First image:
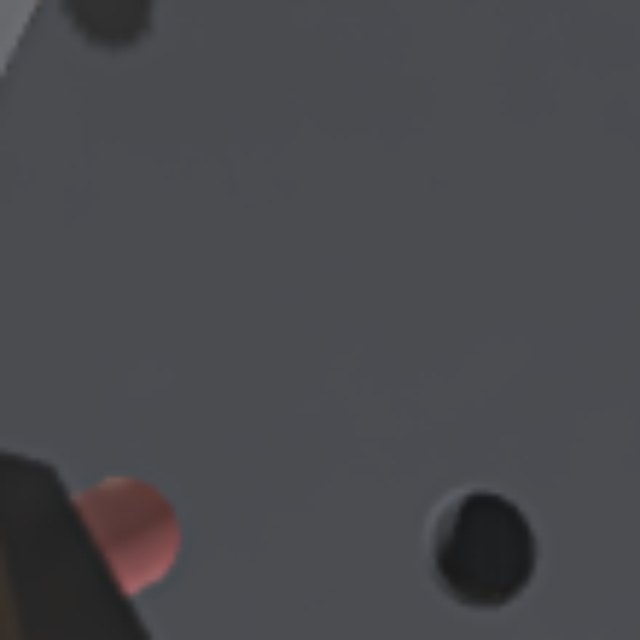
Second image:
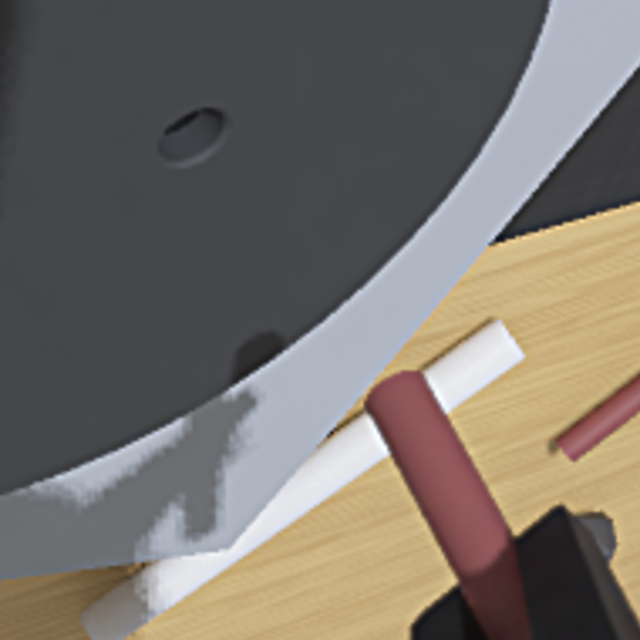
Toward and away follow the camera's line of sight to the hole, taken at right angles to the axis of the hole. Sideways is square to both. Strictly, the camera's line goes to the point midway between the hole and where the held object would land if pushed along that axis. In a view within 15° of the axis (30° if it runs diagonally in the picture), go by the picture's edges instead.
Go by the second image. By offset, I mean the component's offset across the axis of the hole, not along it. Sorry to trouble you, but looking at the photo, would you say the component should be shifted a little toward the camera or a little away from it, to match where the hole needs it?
toward
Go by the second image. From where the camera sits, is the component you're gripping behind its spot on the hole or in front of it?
Behind
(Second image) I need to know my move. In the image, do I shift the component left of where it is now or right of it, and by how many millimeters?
Left of it, 3.3 mm
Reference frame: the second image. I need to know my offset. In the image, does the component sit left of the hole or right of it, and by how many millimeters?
Right of it, 3.3 mm
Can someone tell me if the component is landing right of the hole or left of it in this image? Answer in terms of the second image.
It's landing right of it.
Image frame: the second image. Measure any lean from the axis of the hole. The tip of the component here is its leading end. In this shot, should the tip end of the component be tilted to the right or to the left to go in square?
It should be tilted to the left.
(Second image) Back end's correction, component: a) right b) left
a
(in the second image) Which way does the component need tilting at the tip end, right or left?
Left
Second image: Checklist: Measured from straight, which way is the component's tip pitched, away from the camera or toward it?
The tip is pitched 4.9° away from the camera.
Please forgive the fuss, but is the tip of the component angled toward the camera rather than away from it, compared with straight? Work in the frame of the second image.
No
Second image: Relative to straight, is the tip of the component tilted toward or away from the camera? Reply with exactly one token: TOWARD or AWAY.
AWAY
